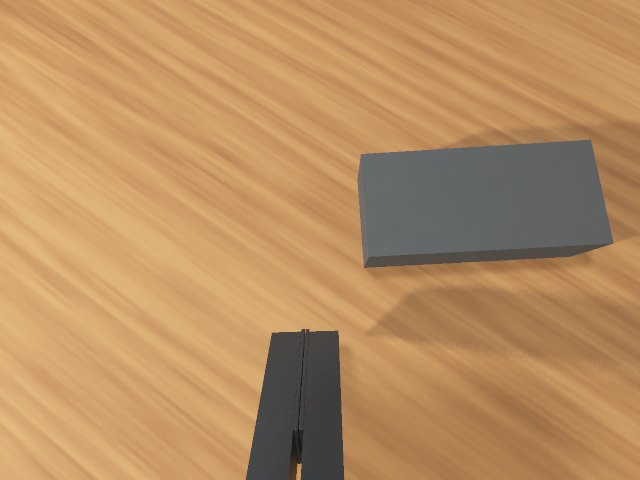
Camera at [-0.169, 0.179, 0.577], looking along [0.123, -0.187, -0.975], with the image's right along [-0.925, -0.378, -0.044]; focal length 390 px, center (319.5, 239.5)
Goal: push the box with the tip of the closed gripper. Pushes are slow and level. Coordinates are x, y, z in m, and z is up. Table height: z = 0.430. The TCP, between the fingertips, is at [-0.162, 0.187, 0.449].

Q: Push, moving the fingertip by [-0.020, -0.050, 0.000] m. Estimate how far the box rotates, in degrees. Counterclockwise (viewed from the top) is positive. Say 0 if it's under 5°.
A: -17
